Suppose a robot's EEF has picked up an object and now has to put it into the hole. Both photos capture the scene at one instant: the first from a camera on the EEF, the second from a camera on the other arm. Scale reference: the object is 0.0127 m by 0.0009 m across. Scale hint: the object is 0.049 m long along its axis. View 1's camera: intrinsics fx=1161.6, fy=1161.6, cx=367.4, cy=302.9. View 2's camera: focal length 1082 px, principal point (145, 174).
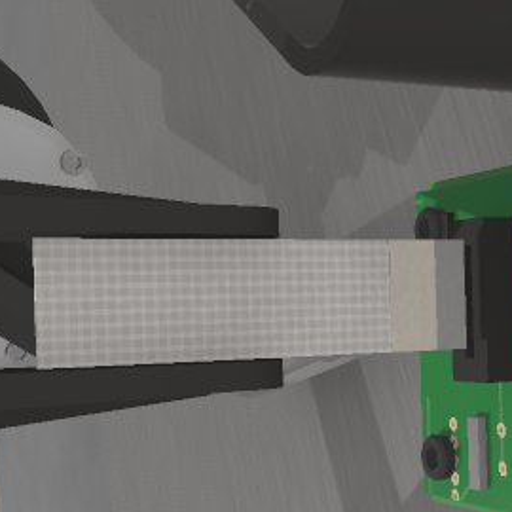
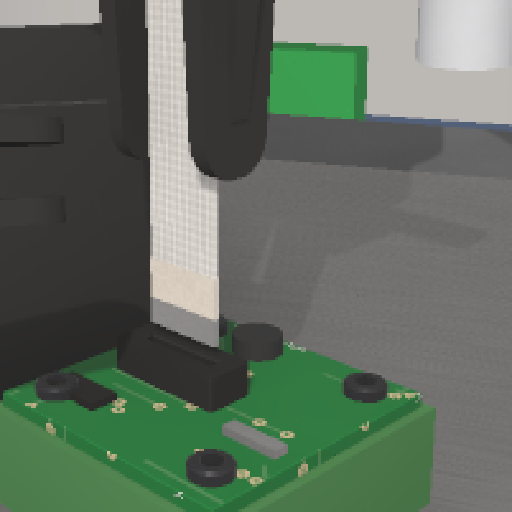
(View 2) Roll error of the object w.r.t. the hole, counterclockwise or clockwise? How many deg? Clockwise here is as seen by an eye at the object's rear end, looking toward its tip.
0°
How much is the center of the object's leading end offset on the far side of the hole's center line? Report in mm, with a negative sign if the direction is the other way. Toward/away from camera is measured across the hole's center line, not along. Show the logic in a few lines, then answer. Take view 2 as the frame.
View 2: tip at (184, 333), hole at (180, 348)
View 1: tip at (462, 294), hole at (467, 300)
Let g be the gap along the axis, d the offset away from view 2's camera, and s the offset to the right in view 2
s ≈ 0.6 mm
In view 2 it looks 2.2 mm out along the axis: 0.91 g + 0.42 d = 2.2
In view 1 it looks 0.5 mm out along the axis: 0.84 g - 0.37 d - 0.4 s = 0.5
Solving: g = 1.6 mm, d = 1.7 mm
Final answer: 1.7
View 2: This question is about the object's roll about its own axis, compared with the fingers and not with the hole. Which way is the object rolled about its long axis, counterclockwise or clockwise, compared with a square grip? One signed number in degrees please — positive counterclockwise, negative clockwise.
0
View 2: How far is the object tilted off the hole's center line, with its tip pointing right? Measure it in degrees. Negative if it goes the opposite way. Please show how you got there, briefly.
Tip at (184, 333)
30 mm back along its center line: (182, 128)
If it were straight, that would be at (182, 128)
The difference has a component of 0.3 px right
At about 7.44 px/mm, that's 0.3 / 7.44 = 0.0 mm
Its rear end leans asin(0.0 / 30) = 0° that way
Final answer: 0
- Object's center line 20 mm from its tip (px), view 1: (308, 297)
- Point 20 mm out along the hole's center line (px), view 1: (316, 303)
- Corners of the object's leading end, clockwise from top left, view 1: (459, 240), (463, 240), (466, 348), (462, 348)
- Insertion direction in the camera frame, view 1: [0.88, -0.02, 0.47]
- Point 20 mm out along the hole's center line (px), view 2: (178, 214)
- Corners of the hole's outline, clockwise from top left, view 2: (144, 336), (152, 333), (218, 361), (210, 365)
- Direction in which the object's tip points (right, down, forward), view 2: [0.02, 0.96, 0.27]
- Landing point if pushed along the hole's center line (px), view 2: (184, 344)
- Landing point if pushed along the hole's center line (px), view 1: (474, 294)
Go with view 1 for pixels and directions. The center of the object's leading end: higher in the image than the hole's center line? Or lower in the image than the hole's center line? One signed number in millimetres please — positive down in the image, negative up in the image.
-0.7
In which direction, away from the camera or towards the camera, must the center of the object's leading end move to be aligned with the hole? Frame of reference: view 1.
Away
